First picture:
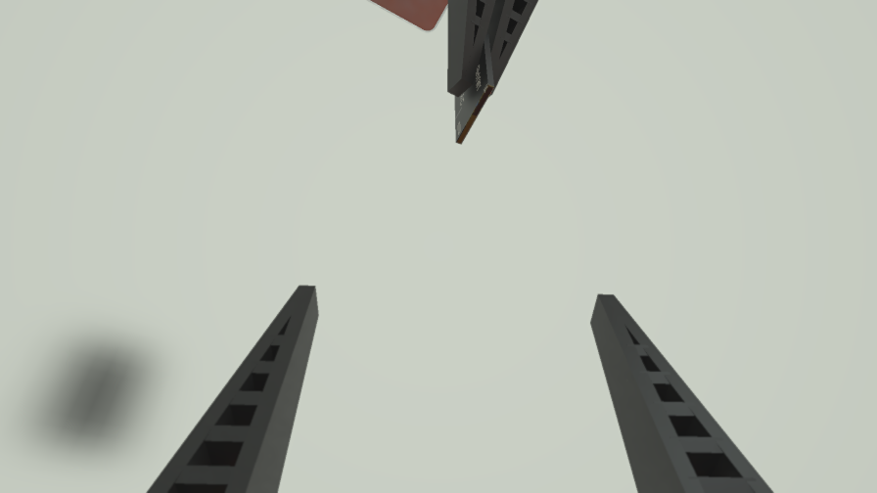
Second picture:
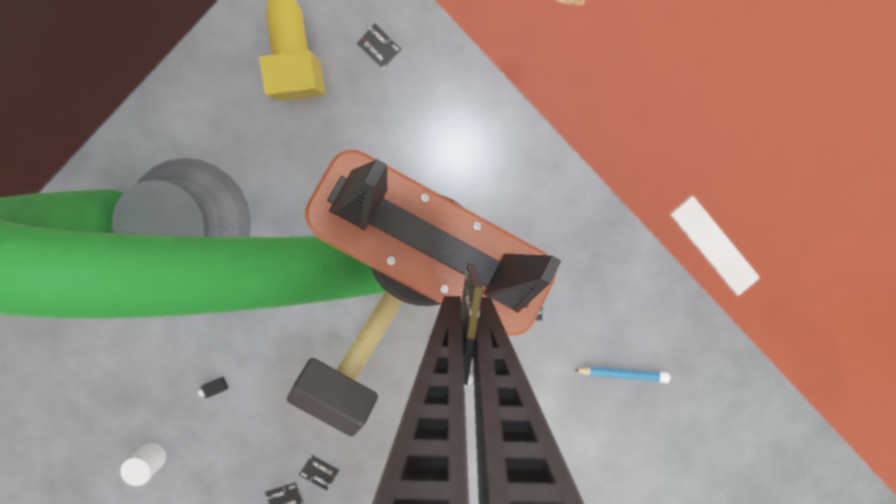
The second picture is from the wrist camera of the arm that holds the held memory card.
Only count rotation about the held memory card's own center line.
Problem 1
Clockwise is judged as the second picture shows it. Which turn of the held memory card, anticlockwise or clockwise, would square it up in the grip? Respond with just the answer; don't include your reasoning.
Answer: Anticlockwise
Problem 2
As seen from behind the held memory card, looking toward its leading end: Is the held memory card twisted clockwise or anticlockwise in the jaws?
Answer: Clockwise
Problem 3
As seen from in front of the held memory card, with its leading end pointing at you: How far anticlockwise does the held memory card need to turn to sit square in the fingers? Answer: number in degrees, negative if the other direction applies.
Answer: -6
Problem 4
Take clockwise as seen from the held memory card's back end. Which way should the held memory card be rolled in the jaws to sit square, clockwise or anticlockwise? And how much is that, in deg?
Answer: Anticlockwise, 6°
